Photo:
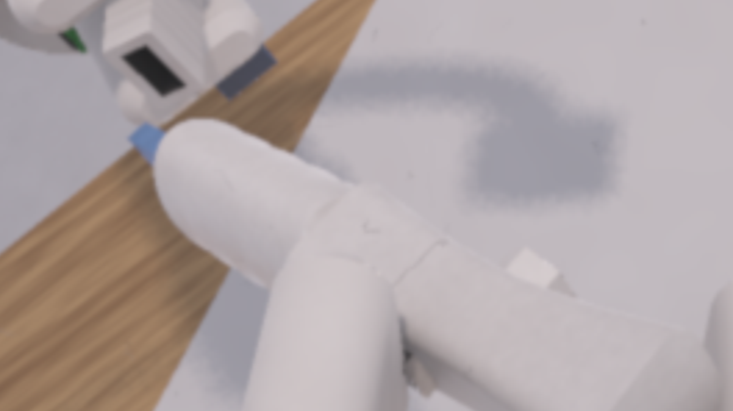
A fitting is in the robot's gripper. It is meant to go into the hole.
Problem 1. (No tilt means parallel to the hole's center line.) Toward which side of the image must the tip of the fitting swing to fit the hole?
Right
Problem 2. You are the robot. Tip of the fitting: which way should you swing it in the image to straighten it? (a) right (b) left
a
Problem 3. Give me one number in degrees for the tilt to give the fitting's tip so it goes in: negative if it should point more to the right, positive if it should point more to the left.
-23°
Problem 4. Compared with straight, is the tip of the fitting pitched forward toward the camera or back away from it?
The tip is pitched back away from the camera.
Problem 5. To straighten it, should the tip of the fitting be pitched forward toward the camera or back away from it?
The tip should be pitched forward toward the camera.
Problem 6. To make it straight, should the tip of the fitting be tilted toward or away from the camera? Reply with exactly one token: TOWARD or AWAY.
TOWARD
